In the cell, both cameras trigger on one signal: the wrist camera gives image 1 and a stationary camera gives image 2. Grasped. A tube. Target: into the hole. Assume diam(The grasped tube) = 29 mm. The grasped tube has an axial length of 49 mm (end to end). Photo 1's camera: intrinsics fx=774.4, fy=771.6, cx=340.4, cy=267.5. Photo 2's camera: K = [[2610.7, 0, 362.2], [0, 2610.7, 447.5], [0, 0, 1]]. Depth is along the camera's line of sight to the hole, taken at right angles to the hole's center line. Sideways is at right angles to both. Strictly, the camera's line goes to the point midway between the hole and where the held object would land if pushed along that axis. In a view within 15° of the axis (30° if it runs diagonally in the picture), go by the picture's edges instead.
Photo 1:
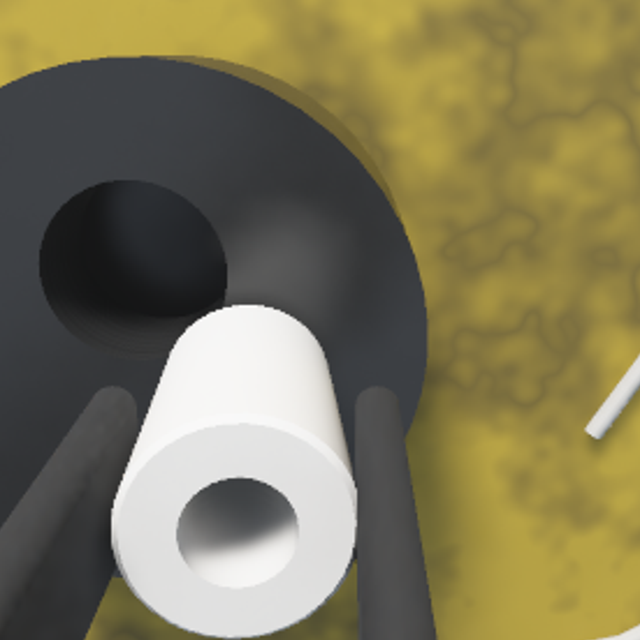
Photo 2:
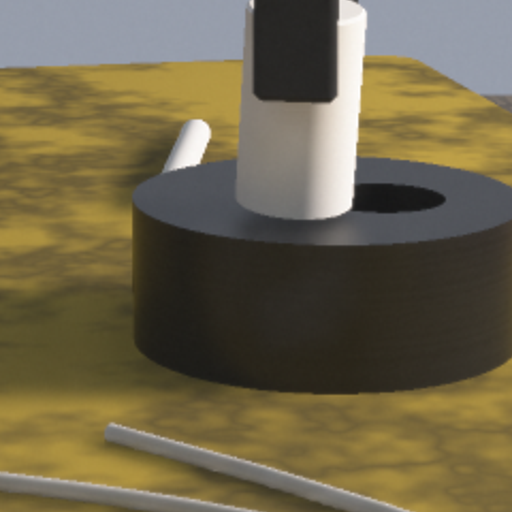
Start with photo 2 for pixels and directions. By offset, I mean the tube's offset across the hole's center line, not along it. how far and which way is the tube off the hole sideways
22.1 mm left
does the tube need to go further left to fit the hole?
no
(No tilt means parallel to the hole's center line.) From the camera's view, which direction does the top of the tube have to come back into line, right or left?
Left
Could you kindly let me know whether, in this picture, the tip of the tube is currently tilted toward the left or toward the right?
The tip is tilted toward the left.
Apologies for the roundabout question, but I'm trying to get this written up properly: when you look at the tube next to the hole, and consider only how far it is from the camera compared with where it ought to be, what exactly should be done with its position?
Move it farther from the camera
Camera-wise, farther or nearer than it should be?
Nearer
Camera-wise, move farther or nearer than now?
Farther
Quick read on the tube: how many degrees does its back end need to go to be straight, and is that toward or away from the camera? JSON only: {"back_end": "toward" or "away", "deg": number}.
{"back_end": "away", "deg": 6}
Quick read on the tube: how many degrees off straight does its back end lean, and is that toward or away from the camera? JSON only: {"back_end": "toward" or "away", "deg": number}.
{"back_end": "toward", "deg": 6}
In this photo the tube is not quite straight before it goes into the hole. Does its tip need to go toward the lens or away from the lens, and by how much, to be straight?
Toward the lens, 6°
